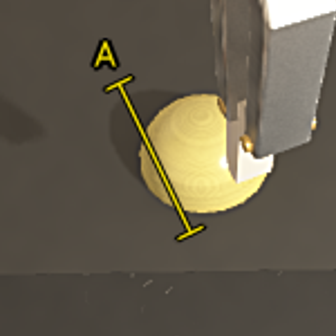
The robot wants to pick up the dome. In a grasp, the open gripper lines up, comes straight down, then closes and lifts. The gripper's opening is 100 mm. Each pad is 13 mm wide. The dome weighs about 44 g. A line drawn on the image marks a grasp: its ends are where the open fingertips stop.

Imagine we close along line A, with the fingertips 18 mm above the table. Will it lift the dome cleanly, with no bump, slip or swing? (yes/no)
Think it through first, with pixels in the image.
Open fingertips: (118, 83) and (190, 232)
Way in: clear.
The fingers overlap it by 8 mm from their tips.
They meet a corner or a slope.
That's too steep for friction to hold.
Answer: no
